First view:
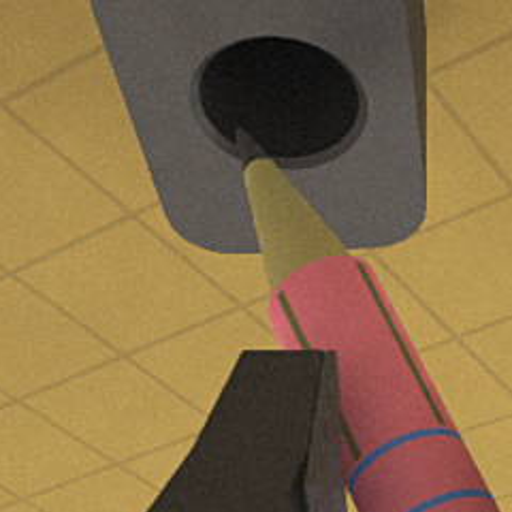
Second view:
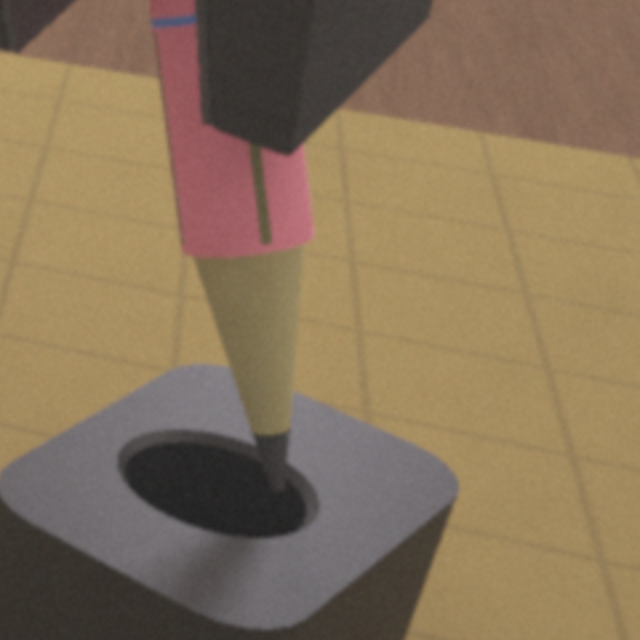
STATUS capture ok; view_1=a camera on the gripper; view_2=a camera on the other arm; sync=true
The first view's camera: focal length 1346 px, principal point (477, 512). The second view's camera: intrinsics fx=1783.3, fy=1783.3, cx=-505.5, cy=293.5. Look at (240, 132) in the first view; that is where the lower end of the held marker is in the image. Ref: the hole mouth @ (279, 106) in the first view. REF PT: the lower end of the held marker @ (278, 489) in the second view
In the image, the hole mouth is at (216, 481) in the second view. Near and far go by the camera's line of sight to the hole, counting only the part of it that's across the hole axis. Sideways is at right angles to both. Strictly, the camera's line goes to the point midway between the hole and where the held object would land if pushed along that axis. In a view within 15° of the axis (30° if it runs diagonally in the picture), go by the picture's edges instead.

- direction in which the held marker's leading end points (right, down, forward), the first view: [-0.41, -0.80, 0.44]
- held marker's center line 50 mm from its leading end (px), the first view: (412, 479)
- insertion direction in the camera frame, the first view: [-0.02, -0.87, 0.50]
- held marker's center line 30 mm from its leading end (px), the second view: (241, 201)
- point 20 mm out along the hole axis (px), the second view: (265, 310)
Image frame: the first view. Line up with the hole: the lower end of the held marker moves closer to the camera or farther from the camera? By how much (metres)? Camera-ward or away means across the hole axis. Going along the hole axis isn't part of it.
closer, 0.0043 m
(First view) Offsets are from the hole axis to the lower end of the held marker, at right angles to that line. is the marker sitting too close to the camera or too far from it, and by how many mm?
too far from the camera, 4.3 mm
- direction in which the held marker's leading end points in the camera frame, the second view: [0.19, 0.97, 0.16]
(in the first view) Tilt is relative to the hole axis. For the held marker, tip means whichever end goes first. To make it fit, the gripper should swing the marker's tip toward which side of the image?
Right
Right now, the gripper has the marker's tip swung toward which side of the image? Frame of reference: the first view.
Left
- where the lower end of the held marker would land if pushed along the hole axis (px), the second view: (277, 492)
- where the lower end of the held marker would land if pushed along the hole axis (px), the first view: (240, 129)
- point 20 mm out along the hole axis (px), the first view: (269, 244)
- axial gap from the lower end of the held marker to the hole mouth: 0.0004 m
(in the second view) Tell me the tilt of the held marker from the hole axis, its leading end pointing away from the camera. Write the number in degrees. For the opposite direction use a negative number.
-10
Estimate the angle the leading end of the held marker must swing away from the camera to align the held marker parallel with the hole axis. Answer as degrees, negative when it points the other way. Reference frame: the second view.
10
